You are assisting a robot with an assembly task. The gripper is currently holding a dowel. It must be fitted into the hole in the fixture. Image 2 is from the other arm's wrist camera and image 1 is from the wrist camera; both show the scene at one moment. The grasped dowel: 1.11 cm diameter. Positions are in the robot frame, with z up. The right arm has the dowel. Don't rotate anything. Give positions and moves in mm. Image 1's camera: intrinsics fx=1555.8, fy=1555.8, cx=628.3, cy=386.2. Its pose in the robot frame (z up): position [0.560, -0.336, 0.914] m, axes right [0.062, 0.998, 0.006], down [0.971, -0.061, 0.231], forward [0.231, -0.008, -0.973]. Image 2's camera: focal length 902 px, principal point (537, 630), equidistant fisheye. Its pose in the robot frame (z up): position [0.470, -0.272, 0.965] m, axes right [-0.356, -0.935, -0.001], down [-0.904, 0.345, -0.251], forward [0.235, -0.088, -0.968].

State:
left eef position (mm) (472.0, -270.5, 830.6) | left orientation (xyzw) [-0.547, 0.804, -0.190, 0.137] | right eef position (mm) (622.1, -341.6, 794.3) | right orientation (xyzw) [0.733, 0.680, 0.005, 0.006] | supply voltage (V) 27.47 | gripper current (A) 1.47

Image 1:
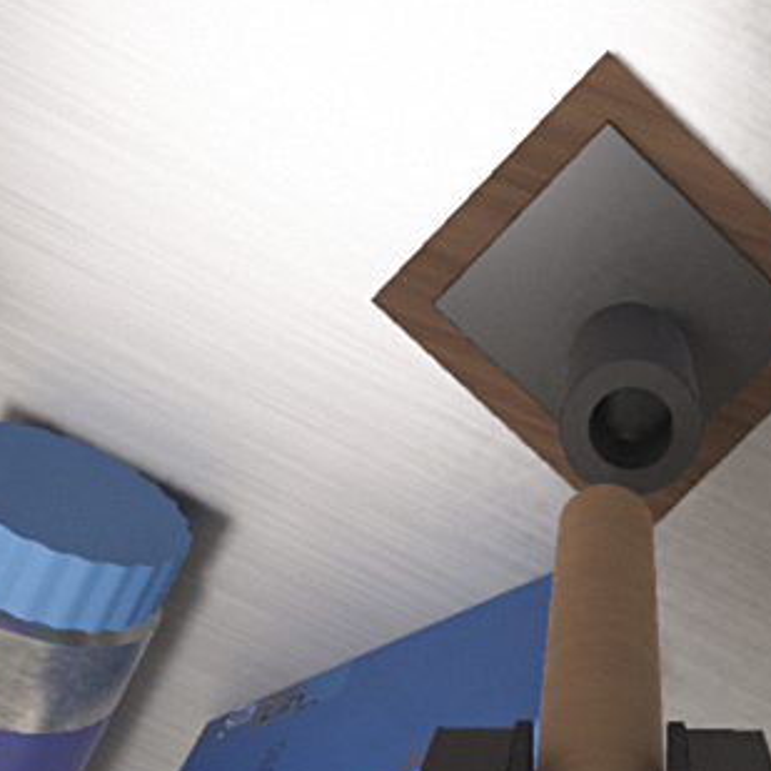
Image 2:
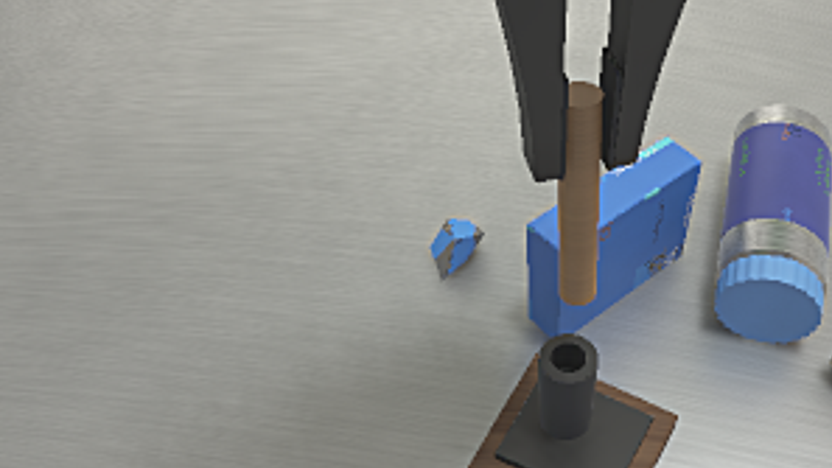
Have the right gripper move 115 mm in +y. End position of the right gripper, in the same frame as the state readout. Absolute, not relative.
(622.1, -226.6, 794.3)

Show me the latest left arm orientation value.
[-0.547, 0.804, -0.190, 0.137]
